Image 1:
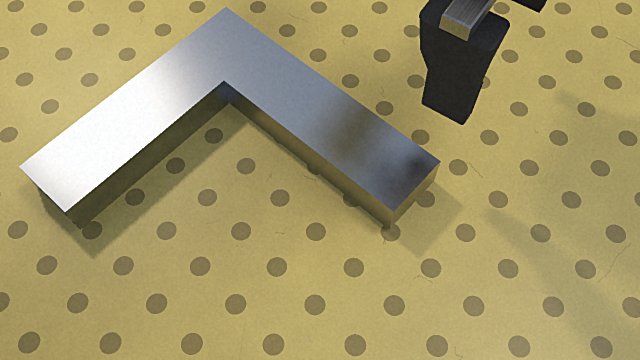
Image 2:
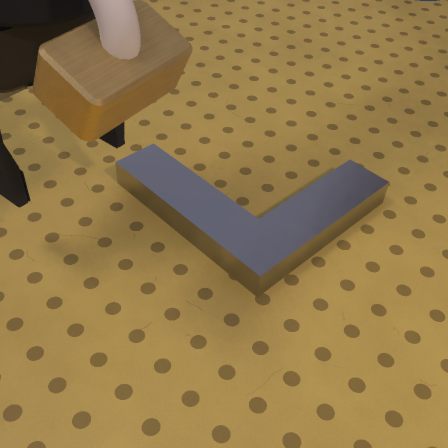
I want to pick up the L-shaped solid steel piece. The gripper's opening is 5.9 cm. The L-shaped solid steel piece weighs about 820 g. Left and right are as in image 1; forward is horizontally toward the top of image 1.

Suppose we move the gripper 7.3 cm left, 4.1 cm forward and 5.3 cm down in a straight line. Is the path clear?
No
